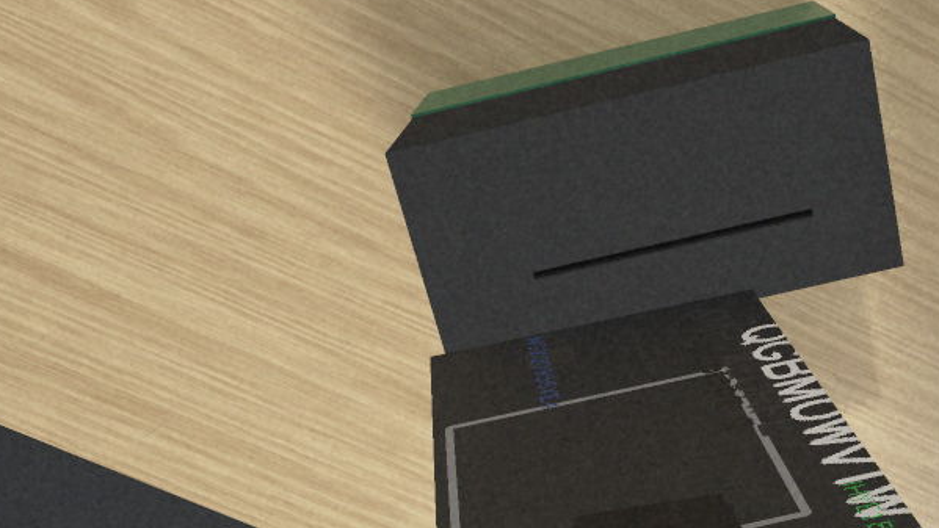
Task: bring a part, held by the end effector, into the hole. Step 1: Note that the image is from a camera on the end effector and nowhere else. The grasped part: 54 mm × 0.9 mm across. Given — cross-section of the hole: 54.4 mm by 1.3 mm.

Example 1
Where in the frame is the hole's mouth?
[671, 244]
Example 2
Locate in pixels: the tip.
[592, 324]
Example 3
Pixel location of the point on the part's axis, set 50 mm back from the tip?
[639, 458]
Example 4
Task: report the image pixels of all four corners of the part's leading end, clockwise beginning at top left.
[438, 354], [743, 290], [744, 295], [439, 359]
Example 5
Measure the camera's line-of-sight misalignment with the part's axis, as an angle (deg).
22 degrees
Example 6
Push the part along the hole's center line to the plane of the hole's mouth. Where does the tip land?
[594, 260]
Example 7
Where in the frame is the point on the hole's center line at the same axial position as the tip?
[683, 306]
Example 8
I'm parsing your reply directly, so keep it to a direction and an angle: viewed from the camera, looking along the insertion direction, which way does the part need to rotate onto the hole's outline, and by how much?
counterclockwise 3°
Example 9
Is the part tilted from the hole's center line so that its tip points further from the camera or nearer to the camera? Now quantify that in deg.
nearer, 3 degrees
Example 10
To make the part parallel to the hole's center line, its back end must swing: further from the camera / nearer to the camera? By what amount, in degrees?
nearer, 3 degrees
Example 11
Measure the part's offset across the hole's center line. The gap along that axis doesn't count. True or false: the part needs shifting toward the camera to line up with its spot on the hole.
True
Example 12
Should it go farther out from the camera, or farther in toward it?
Farther in toward the camera, 2 mm.
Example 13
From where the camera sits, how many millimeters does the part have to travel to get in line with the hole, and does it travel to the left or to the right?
15 mm, to the right
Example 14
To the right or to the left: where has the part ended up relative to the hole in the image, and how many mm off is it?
To the left, 15 mm
